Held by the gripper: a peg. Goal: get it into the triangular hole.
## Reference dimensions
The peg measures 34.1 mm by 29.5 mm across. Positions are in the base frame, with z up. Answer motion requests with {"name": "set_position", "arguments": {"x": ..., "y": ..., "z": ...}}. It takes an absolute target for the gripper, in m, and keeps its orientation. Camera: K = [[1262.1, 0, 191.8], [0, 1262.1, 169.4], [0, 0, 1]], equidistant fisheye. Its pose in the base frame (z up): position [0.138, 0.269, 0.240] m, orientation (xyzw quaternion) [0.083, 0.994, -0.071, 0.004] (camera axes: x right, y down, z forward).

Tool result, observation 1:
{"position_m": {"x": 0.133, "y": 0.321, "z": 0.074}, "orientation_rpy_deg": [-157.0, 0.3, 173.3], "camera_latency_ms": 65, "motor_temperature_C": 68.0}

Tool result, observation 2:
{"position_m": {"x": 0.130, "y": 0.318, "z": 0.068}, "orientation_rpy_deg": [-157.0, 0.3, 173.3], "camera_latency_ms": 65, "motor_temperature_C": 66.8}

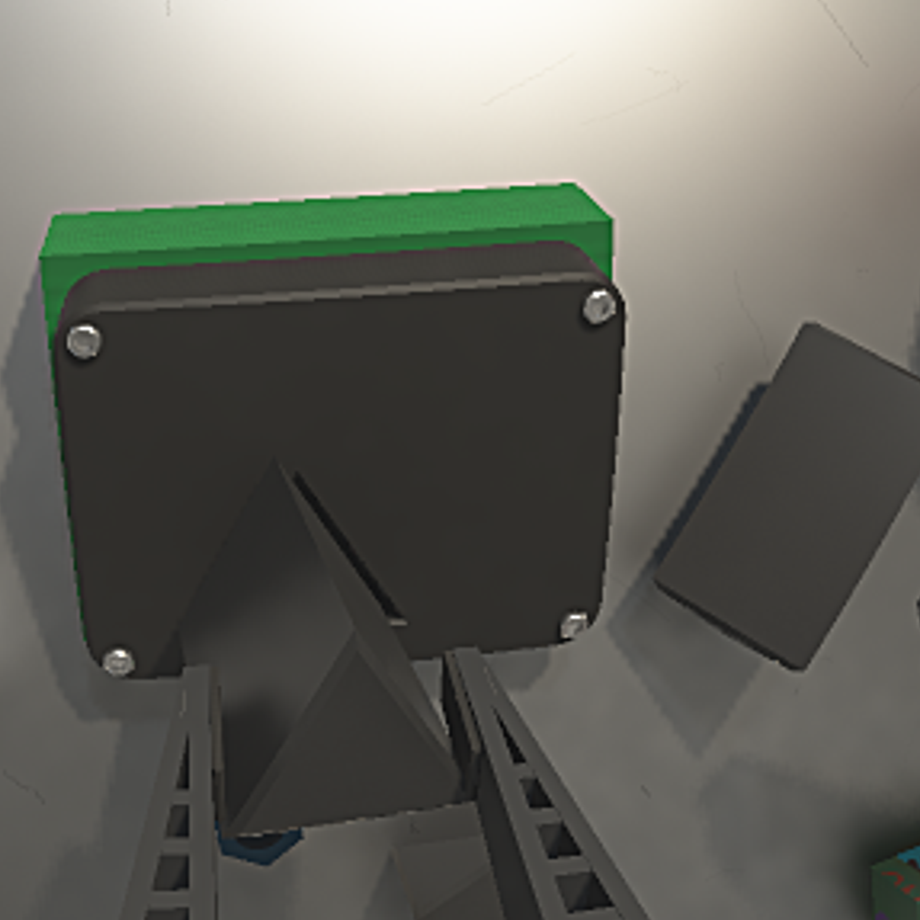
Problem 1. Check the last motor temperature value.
66.8 C
